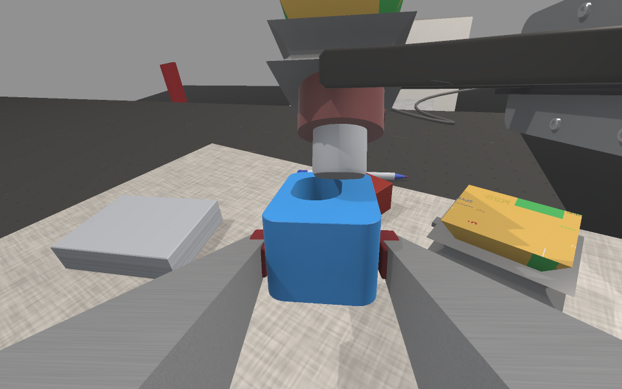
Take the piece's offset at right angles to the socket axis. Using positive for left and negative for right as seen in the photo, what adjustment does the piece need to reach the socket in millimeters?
+8.9 mm
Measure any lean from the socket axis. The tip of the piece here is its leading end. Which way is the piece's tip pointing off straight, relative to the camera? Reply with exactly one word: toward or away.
toward
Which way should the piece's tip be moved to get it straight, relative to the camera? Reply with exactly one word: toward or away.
away
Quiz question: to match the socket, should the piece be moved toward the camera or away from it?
Away from it
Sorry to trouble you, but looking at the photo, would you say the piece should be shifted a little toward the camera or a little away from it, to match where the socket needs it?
away
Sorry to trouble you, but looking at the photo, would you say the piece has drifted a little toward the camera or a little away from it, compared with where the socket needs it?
toward
